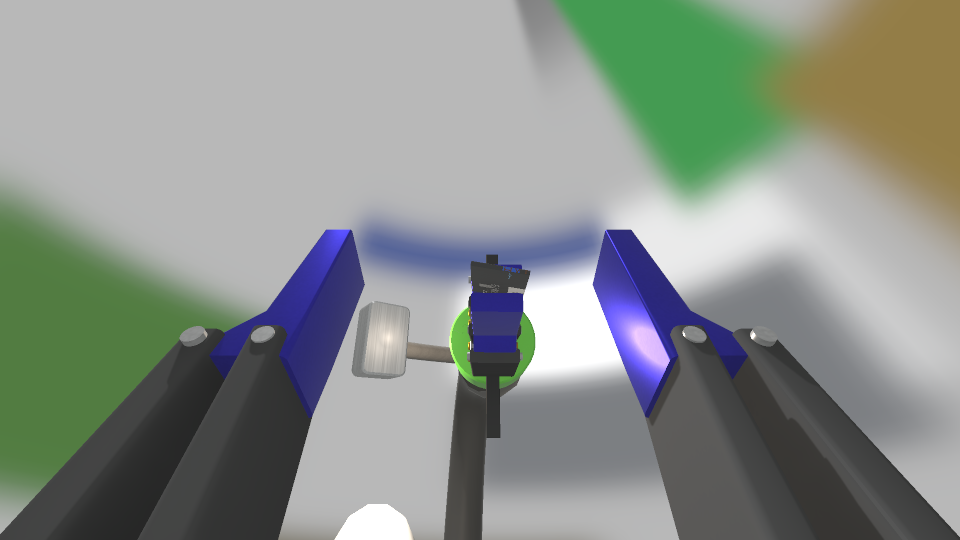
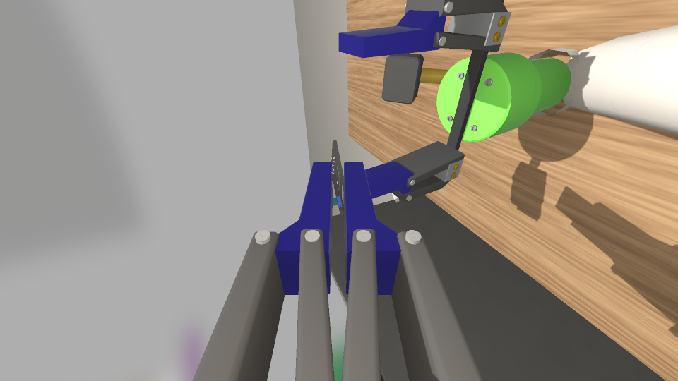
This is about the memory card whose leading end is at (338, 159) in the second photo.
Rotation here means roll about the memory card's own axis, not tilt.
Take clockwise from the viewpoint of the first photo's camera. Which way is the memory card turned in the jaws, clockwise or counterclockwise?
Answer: clockwise

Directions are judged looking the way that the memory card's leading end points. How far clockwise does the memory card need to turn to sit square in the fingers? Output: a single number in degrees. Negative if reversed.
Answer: +10.2

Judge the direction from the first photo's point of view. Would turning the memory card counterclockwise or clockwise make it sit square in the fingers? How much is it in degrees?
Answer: counterclockwise, 10.2 degrees

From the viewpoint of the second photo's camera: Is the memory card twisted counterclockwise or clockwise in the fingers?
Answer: counterclockwise

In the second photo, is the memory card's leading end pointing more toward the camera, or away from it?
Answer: away
